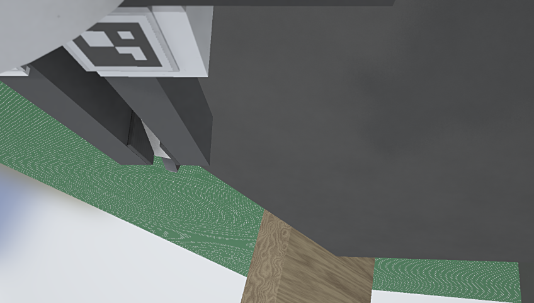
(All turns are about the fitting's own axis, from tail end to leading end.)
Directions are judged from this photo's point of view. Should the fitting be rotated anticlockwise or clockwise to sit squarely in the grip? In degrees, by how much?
anticlockwise, 12°
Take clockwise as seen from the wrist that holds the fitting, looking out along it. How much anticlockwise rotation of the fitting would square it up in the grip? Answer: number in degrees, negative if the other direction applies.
12
